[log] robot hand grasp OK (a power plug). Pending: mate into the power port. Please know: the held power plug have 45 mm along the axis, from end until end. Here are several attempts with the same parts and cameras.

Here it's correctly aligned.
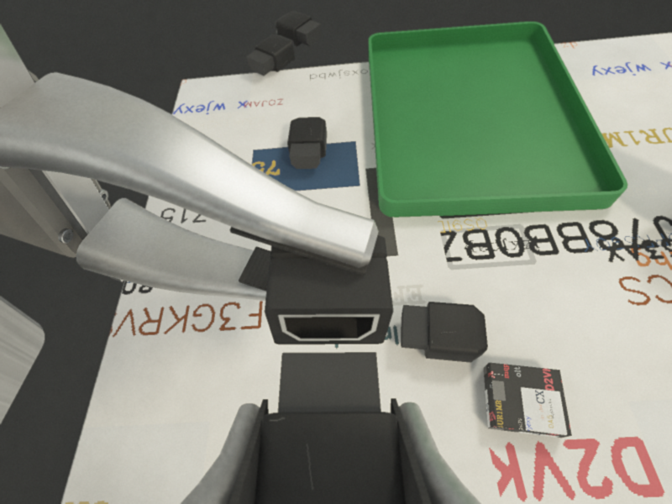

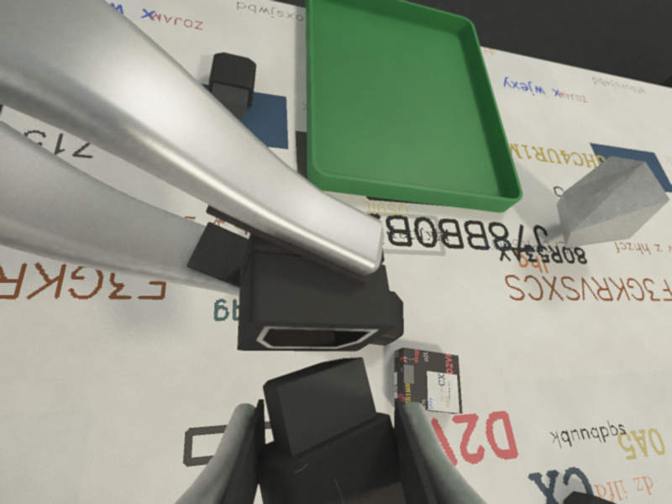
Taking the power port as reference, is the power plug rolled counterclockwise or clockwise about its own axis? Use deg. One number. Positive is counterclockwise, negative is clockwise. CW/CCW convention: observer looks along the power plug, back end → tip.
-10

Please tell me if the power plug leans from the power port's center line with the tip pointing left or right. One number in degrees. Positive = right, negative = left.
-10

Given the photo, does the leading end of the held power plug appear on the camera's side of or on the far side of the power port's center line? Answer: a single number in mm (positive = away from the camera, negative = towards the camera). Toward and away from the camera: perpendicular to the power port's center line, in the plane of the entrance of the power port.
5.5
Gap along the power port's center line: 6.0 mm

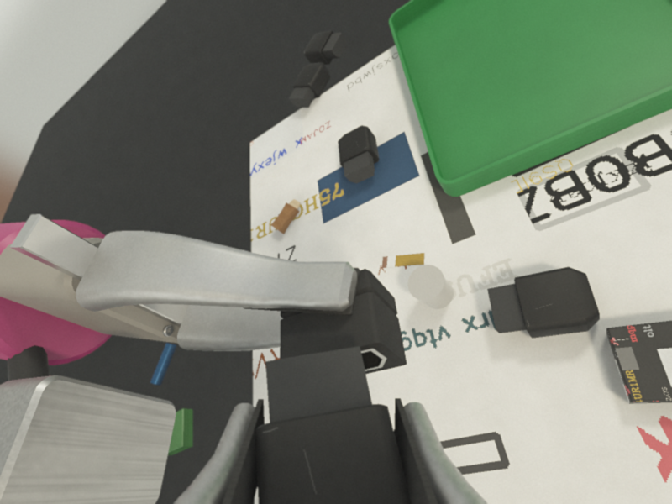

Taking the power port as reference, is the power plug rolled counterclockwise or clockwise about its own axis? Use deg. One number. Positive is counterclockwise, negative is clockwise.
-29

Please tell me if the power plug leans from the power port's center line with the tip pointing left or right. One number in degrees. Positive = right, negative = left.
-6

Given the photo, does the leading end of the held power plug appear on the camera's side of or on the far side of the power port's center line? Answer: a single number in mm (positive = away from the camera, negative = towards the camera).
-16.3
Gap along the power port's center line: 3.8 mm

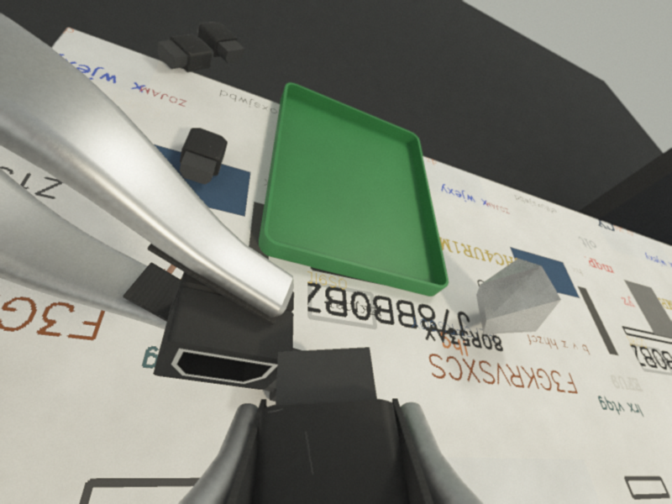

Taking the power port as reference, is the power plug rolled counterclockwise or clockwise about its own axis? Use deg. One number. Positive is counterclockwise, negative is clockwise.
28

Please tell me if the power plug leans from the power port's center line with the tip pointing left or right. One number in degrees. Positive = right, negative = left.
0

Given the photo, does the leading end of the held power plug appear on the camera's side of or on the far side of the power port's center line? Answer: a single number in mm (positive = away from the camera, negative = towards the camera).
-7.6
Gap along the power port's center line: 0.9 mm

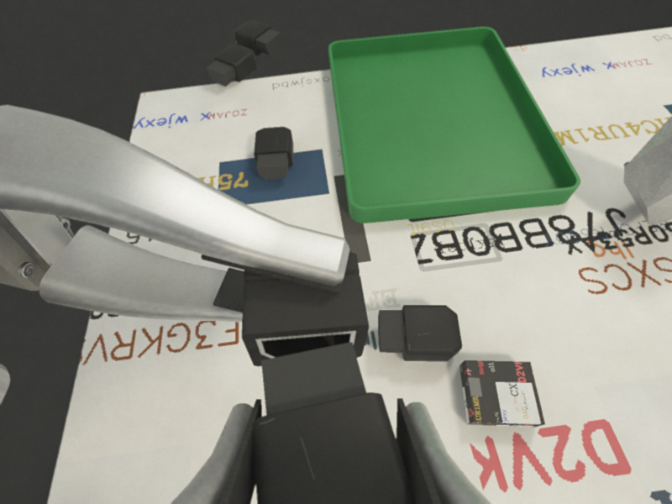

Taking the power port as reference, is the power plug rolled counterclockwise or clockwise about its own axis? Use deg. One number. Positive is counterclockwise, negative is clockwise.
1

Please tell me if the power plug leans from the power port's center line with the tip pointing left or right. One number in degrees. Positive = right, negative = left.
-6

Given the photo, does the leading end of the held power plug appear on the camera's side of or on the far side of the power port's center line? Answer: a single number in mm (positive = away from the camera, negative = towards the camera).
-2.1
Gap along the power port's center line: 5.2 mm

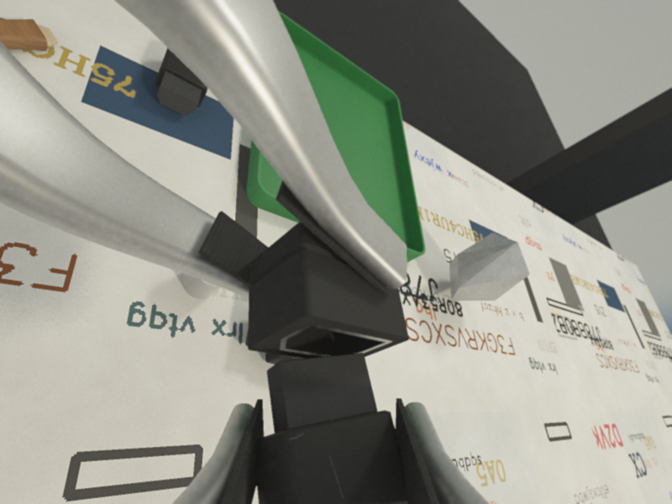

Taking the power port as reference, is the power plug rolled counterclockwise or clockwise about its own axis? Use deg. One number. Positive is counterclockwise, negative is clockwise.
13

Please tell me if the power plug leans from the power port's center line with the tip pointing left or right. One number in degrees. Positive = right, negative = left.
-6

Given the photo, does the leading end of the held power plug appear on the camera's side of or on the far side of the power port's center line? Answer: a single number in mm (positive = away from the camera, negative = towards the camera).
7.7
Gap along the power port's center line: 2.1 mm

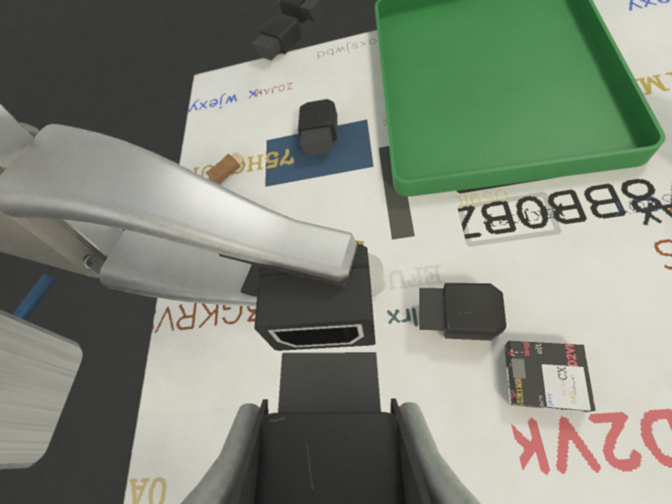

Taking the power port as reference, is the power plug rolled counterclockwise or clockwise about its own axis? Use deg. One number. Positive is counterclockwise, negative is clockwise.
-8

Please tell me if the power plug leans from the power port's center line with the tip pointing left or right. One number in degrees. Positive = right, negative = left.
1

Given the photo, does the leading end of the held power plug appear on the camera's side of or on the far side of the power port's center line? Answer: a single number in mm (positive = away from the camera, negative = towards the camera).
-8.5
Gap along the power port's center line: 9.3 mm

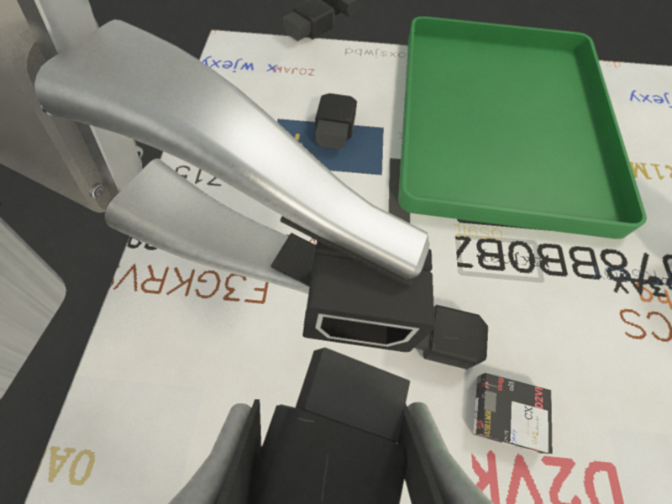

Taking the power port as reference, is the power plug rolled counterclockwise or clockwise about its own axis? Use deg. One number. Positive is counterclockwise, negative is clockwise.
-15

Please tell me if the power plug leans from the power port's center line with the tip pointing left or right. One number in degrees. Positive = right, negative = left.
11

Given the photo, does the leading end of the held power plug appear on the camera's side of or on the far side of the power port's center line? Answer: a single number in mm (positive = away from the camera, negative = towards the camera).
-3.0
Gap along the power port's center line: 9.7 mm
